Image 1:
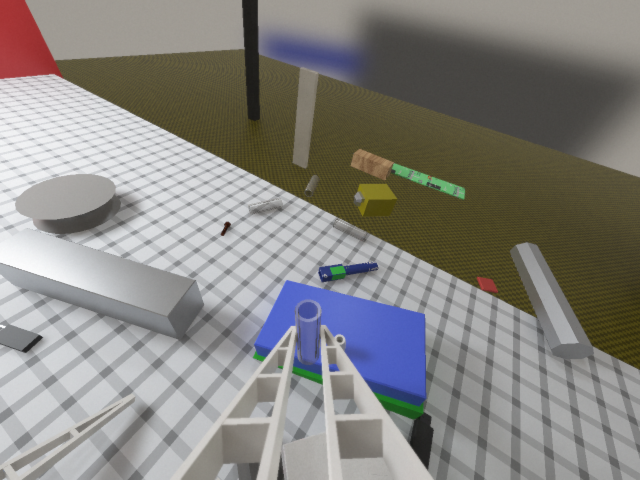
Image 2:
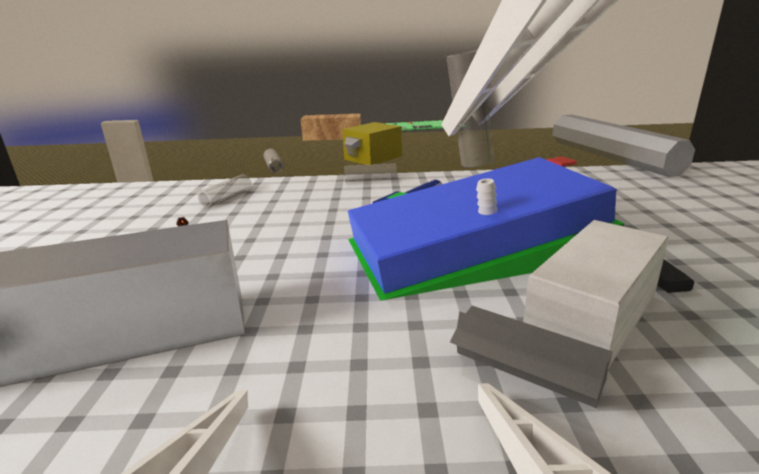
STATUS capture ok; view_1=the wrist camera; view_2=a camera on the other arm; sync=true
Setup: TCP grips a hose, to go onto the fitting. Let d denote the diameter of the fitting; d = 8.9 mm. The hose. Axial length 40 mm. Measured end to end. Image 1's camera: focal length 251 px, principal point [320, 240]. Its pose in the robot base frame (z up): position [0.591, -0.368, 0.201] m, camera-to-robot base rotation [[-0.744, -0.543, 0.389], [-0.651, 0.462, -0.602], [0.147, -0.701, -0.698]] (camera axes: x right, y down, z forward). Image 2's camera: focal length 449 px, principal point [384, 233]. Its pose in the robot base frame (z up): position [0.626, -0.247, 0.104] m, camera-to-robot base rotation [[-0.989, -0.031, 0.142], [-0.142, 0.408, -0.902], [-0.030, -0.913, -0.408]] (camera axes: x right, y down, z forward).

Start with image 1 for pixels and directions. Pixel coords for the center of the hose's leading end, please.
[308, 354]

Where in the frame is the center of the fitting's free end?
[339, 339]

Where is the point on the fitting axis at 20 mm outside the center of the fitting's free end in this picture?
[341, 323]

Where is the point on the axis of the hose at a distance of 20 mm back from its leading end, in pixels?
[308, 334]

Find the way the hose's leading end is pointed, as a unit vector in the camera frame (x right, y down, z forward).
[-0.03, 0.79, 0.61]

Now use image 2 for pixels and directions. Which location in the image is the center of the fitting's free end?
[485, 181]

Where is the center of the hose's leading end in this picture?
[477, 162]

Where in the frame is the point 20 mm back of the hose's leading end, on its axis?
[471, 110]

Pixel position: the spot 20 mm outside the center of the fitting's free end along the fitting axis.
[482, 138]

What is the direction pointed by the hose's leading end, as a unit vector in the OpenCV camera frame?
[0.20, 0.91, 0.37]

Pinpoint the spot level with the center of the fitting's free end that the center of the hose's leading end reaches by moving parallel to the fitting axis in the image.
[481, 205]

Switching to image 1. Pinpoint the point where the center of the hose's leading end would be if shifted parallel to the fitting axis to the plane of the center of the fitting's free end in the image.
[309, 367]

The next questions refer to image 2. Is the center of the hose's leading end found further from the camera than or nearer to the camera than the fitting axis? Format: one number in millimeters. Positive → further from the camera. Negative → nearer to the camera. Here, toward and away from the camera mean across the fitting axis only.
-26.1

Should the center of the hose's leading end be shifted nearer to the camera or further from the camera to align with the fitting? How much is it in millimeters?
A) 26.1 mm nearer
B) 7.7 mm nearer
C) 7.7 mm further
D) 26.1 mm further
D

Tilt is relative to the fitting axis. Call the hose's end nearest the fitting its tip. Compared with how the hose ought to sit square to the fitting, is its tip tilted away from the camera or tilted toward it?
Toward it

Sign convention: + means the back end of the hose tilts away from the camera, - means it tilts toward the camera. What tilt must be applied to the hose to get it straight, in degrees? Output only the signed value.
-4
